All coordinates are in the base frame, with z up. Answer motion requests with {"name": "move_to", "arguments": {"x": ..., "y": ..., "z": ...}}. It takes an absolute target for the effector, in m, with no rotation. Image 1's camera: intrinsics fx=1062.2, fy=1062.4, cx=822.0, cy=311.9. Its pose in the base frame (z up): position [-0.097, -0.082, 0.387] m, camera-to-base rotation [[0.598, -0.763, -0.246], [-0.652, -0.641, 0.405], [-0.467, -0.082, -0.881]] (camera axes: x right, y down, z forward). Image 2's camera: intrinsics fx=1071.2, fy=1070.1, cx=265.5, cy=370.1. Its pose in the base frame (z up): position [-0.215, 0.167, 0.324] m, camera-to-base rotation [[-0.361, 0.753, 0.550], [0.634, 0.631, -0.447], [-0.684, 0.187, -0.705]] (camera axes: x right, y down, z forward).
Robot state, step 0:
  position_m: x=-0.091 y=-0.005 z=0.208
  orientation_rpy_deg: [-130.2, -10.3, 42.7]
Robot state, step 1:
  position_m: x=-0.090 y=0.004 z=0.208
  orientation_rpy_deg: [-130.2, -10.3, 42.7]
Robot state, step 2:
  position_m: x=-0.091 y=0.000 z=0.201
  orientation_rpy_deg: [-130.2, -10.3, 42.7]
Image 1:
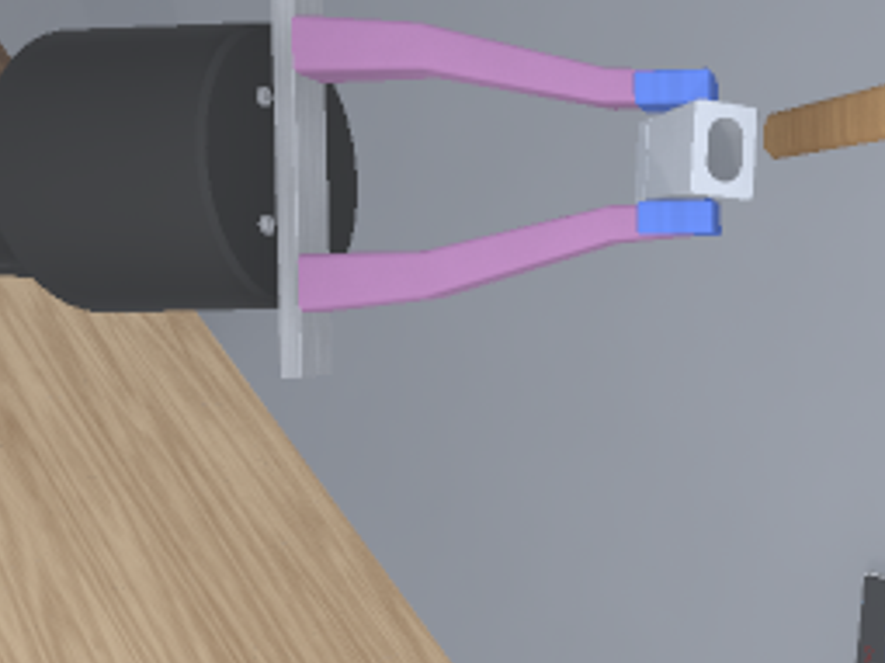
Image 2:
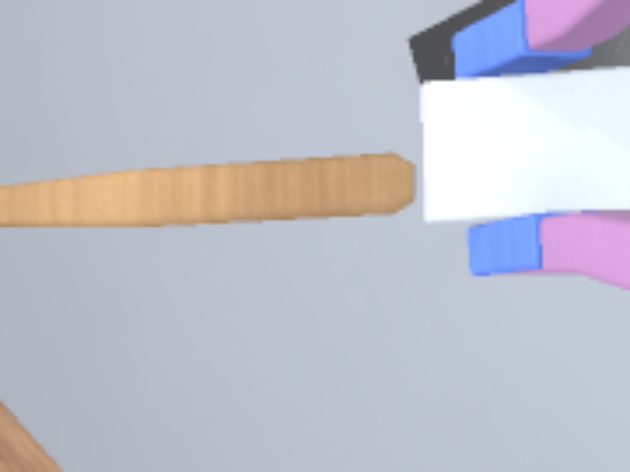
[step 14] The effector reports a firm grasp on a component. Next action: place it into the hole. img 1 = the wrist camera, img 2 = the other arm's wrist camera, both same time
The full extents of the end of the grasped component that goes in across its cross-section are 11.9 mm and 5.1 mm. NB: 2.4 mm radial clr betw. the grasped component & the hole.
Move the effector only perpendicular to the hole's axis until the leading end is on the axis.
{"name": "move_to", "arguments": {"x": -0.098, "y": 0.002, "z": 0.210}}
